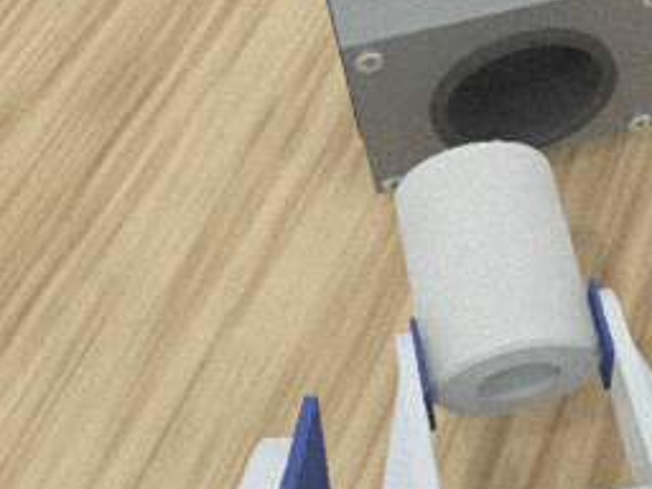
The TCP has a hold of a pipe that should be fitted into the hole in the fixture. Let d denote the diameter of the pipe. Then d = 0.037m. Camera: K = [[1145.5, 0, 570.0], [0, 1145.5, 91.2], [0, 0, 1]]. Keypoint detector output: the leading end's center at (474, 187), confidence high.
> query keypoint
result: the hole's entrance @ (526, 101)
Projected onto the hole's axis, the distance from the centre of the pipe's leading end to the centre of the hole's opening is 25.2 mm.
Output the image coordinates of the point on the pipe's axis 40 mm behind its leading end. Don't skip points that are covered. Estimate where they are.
(509, 343)
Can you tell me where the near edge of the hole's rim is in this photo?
(514, 55)
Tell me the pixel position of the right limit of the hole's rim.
(602, 76)
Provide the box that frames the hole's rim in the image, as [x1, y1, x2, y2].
[448, 49, 602, 148]
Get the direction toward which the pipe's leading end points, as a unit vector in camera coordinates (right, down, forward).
[-0.24, -0.80, 0.56]
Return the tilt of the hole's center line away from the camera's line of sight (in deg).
56°
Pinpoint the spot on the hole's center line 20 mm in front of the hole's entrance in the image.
(549, 165)
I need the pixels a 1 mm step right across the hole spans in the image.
3.9
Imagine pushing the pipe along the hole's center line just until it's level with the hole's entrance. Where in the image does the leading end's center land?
(448, 102)
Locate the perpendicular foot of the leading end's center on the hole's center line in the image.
(555, 182)
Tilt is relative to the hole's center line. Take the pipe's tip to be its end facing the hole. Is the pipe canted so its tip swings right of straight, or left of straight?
Right
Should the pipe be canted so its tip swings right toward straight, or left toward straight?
Left
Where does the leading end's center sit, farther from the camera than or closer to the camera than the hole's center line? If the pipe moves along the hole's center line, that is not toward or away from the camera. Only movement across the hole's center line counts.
closer
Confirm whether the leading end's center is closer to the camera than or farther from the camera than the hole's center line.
closer
